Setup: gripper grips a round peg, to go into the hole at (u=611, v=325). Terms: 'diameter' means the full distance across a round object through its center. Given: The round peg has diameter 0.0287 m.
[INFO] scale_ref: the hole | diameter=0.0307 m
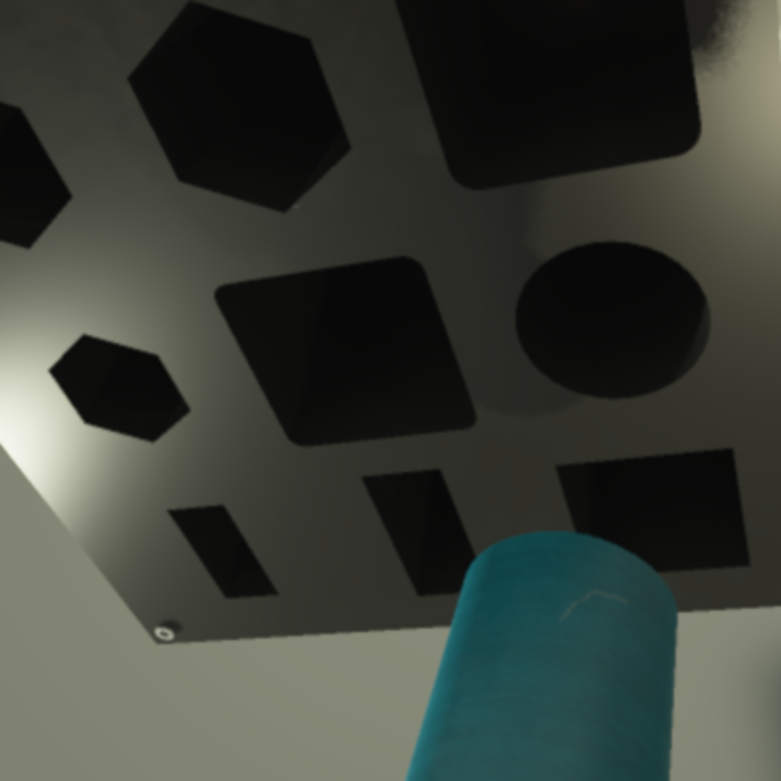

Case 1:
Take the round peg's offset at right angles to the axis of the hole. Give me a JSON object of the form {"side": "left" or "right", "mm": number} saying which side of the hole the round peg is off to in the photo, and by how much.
{"side": "left", "mm": 3.6}

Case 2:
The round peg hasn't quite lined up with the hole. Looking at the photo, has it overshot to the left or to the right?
It has overshot to the left.

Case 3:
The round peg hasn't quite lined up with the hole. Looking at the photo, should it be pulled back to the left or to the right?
It should be pulled back to the right.

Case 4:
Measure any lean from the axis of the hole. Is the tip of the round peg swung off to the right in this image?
Yes.

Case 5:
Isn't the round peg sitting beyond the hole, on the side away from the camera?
Yes

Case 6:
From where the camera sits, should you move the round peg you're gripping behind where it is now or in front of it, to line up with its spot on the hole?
In front
